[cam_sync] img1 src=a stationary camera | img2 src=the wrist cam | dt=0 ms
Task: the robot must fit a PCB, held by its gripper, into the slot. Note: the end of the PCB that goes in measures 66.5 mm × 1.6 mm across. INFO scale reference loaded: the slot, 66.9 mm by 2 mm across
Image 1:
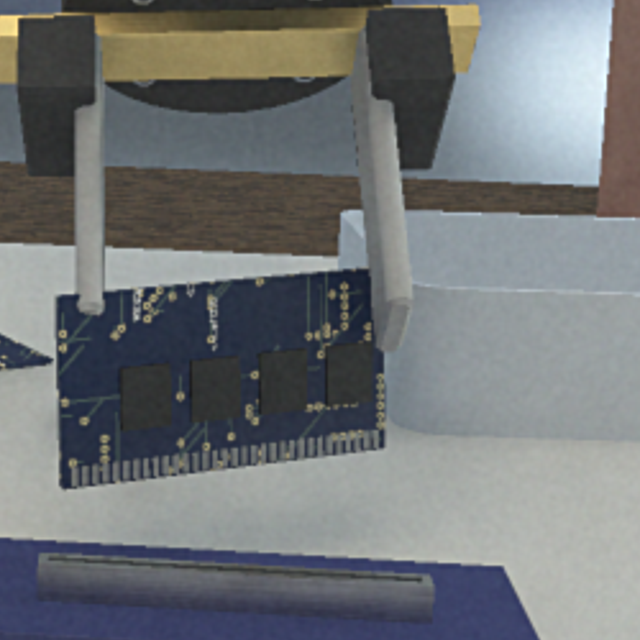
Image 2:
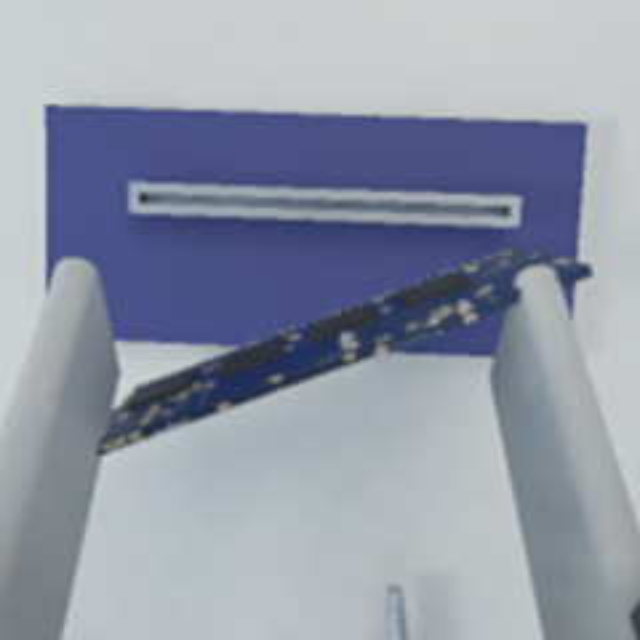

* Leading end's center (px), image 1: (226, 468)
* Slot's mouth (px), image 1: (234, 569)
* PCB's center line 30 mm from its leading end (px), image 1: (224, 312)
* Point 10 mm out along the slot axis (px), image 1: (236, 515)
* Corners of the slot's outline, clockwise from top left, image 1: (53, 556), (416, 577), (418, 581), (52, 560)
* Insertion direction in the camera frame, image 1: [-0.03, 0.99, 0.13]
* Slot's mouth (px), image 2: (323, 204)
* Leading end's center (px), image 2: (323, 321)
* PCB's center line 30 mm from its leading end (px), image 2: (330, 356)
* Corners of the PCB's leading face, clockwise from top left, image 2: (142, 382), (503, 249), (506, 259), (146, 391)
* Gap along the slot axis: 12 mm
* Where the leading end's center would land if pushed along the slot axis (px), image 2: (325, 312)
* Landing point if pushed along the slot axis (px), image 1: (223, 530)
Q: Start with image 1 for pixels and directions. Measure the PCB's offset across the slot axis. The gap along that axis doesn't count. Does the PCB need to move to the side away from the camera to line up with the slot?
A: No
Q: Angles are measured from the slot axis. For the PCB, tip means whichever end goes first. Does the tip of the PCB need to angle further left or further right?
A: Further left
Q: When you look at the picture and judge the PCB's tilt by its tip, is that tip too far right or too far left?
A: The tip is too far right.
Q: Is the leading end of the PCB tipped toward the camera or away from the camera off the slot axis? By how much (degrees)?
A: Toward, 1°
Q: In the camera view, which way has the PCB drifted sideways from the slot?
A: To the left
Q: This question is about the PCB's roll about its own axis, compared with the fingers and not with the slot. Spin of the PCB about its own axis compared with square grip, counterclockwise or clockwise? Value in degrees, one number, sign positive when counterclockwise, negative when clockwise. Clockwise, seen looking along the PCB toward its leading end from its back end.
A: 21
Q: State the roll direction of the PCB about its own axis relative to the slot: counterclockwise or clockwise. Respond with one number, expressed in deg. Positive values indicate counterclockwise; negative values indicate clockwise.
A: 22
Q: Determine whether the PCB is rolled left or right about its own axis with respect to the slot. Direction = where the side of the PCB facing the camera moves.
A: Right
